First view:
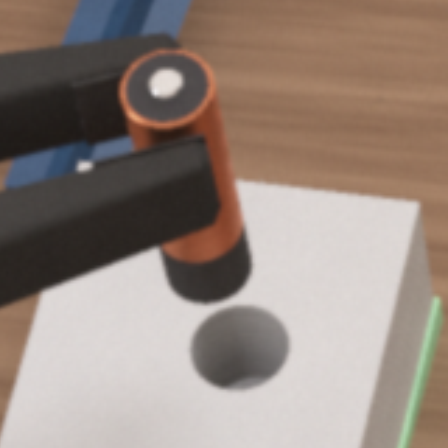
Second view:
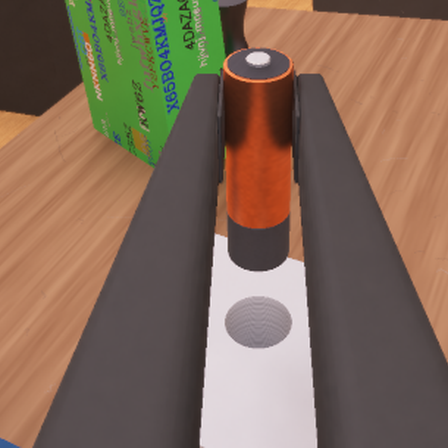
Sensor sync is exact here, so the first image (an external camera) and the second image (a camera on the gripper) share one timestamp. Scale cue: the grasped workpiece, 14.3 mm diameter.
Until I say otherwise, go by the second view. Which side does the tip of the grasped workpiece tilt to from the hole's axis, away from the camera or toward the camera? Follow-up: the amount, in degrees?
0 degrees
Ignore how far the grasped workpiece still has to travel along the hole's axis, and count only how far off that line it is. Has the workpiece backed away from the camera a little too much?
No
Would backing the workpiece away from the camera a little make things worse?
No
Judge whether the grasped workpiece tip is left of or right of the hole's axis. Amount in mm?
0 mm
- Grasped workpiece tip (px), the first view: (209, 268)
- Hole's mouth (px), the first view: (239, 347)
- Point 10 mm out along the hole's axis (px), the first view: (232, 315)
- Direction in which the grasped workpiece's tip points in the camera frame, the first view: [0.12, 0.47, 0.88]
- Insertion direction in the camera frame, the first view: [0.12, 0.47, 0.88]
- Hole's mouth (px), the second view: (258, 321)
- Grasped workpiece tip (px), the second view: (258, 250)
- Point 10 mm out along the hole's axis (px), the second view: (258, 291)
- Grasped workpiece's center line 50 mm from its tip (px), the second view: (258, 62)
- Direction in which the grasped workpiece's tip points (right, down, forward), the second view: [0.00, 0.88, 0.47]
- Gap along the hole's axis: 25 mm
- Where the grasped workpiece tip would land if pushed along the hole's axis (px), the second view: (258, 327)
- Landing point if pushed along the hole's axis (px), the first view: (228, 350)
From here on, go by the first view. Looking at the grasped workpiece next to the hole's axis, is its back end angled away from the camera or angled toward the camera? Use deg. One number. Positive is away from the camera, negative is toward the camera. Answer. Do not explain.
0
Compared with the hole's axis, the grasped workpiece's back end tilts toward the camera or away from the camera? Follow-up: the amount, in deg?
0 degrees
